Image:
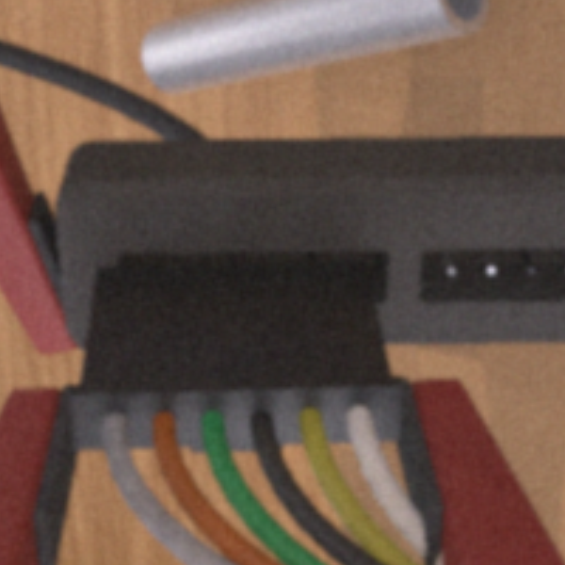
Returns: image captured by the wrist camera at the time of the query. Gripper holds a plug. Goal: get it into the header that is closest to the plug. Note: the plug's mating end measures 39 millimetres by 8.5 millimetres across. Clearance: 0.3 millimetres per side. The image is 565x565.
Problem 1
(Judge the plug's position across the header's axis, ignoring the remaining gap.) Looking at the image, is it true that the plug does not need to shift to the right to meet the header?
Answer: No
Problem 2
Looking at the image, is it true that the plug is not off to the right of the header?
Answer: Yes
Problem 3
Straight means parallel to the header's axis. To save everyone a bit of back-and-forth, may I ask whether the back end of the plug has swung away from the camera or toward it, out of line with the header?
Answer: Away
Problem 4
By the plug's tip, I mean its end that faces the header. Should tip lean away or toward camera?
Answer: away
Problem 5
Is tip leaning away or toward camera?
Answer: toward
